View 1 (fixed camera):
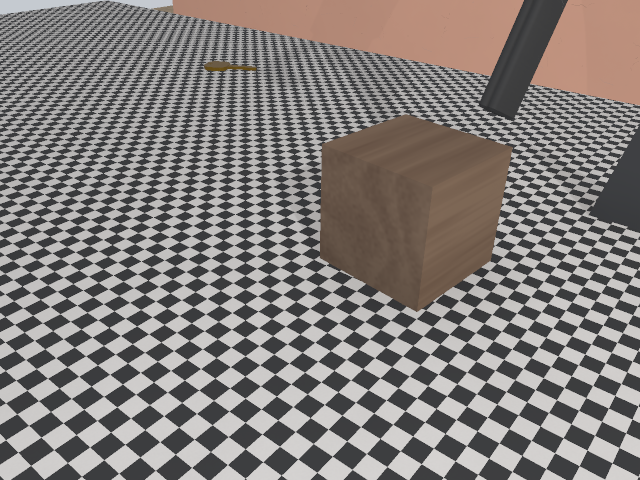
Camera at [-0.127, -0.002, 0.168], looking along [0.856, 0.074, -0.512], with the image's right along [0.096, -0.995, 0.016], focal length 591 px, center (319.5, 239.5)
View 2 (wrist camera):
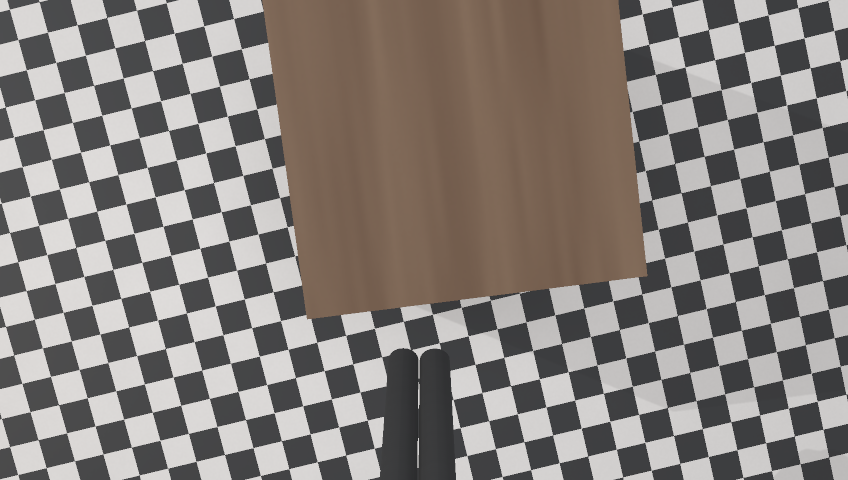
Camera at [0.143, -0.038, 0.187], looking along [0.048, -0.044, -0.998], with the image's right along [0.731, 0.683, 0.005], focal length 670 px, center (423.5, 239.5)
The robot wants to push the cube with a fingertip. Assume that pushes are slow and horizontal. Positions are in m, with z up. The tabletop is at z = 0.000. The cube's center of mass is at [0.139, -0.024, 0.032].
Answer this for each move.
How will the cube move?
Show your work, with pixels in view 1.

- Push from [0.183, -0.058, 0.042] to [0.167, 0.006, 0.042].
Center of mass: [411, 205]
Path: [471, 155] to [353, 160]
Looking along the push, its line passes 0.035 m right of the center of mass.
Pushing on the right turns it counterclockwise.
Answer: It slides, and turns counterclockwise by about 40° (seen from above).
